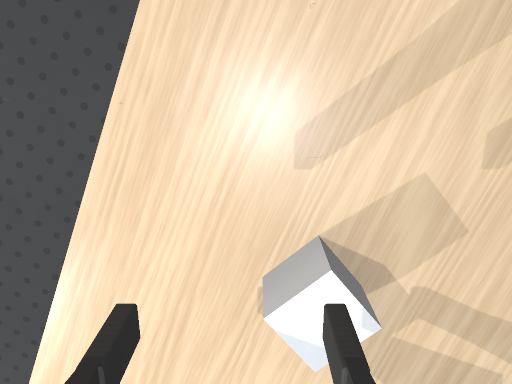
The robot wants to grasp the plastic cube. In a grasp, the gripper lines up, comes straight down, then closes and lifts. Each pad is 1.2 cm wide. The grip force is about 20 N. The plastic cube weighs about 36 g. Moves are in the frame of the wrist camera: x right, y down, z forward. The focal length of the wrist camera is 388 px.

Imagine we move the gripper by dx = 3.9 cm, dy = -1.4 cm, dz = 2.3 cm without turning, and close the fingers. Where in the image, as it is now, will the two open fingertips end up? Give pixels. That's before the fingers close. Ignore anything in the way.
(251, 266) and (408, 266)

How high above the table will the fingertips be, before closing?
2.7 cm

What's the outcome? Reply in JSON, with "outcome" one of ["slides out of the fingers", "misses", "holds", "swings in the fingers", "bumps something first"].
{"outcome": "slides out of the fingers"}
